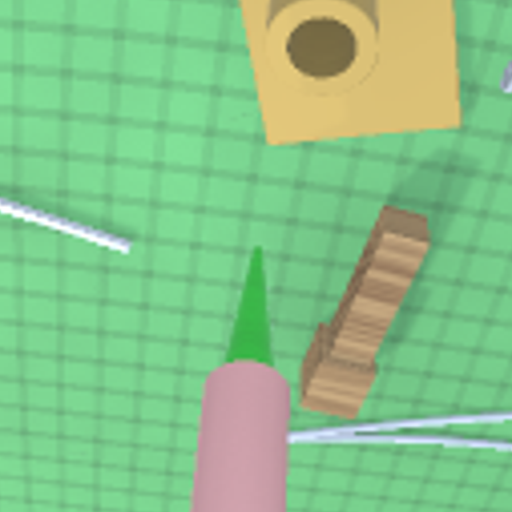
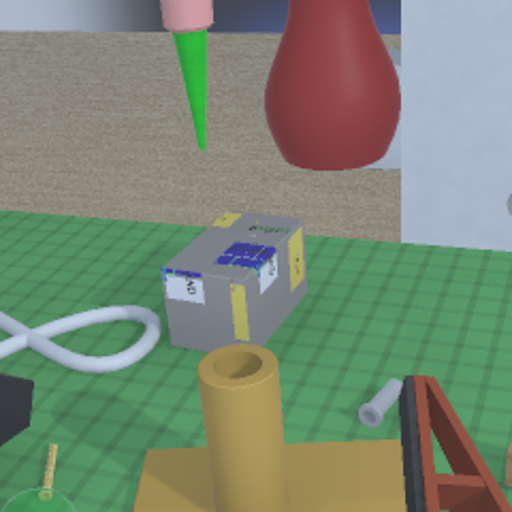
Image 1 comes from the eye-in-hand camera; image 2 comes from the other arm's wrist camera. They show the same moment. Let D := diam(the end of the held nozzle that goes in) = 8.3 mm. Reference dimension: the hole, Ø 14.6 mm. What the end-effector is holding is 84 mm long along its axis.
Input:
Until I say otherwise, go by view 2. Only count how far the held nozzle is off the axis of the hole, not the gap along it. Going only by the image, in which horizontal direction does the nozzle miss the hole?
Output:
Leftward
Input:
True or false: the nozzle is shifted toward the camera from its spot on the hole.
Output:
True
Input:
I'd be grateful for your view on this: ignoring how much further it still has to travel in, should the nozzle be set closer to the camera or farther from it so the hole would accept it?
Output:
farther
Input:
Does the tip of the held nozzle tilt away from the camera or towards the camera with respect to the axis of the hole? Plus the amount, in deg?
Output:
0°
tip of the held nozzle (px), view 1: (257, 250)
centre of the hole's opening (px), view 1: (322, 48)
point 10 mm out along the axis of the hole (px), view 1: (321, 70)
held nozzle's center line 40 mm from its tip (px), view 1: (242, 444)
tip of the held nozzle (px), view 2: (202, 149)
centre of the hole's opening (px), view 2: (237, 364)
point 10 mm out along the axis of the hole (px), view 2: (234, 335)
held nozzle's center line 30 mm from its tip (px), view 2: (189, 26)
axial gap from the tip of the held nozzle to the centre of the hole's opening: 69.6 mm
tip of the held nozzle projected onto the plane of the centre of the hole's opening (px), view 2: (228, 382)
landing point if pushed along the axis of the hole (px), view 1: (276, 45)
